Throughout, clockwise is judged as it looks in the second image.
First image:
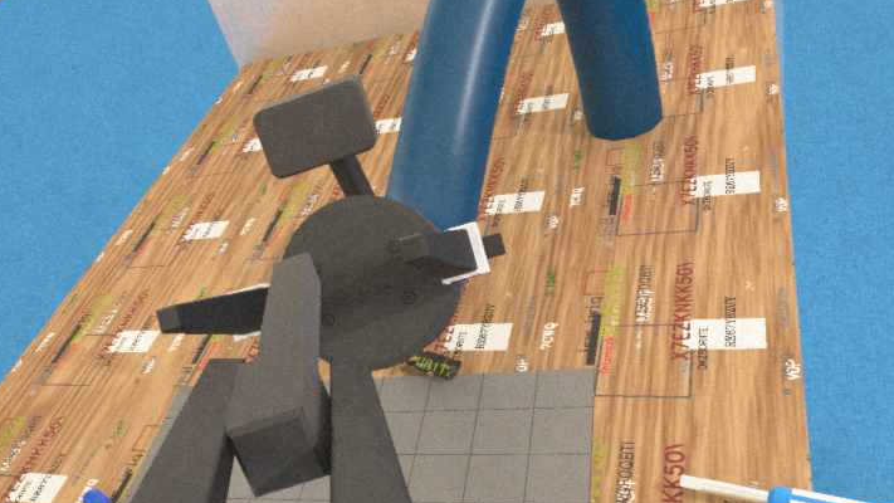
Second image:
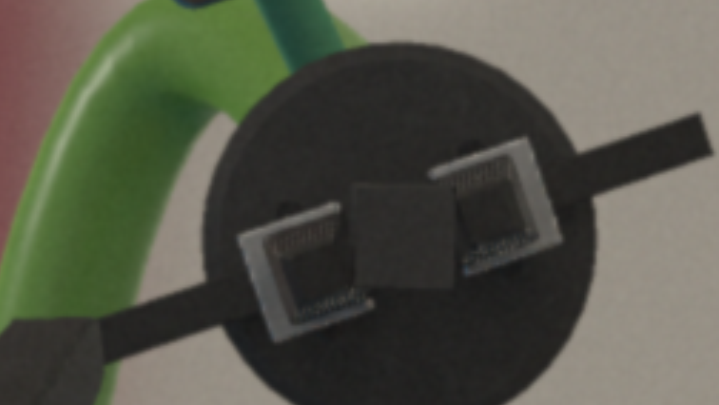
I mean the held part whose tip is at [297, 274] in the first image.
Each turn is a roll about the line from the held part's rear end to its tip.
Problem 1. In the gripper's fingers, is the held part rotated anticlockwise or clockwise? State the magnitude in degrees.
19.9° clockwise
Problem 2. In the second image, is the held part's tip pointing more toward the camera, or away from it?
Toward
